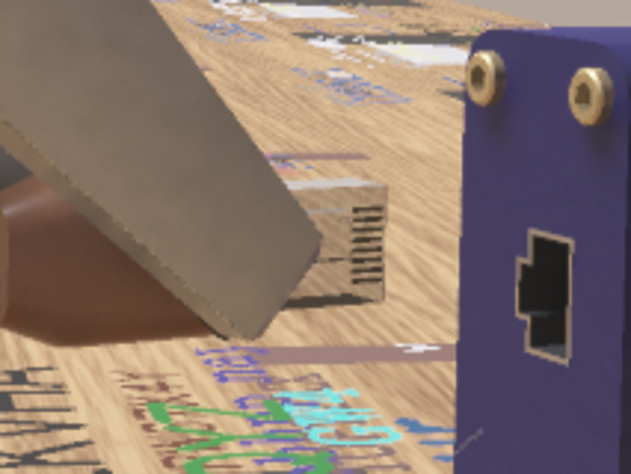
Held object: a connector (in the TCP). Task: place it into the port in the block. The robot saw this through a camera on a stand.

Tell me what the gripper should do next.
Move the connector 7.0 mm down in the image and 1.5 mm away from the camera. Then slide it straight in.
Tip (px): [370, 239]
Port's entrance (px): [549, 296]
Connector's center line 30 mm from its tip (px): [93, 256]
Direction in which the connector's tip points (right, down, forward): [0.86, 0.03, 0.51]
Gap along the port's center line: 21.9 mm
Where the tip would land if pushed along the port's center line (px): [552, 228]
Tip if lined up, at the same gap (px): [367, 310]
